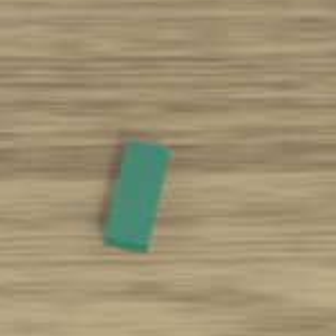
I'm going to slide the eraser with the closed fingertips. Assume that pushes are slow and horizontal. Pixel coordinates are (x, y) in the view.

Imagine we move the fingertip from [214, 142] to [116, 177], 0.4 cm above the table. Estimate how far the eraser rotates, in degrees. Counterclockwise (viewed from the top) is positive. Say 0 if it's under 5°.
51
